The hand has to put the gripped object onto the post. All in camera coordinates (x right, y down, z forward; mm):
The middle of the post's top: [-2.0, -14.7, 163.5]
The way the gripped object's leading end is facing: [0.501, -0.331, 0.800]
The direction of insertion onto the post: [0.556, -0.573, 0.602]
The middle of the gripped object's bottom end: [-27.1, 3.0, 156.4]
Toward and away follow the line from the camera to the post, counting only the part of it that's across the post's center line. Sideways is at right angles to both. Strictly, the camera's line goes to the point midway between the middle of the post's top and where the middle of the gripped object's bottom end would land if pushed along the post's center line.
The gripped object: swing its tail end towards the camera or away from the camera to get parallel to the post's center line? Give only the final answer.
away

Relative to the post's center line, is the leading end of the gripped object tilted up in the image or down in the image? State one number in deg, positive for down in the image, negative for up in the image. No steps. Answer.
9

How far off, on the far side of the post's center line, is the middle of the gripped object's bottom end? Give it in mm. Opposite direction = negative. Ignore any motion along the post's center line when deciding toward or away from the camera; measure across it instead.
13
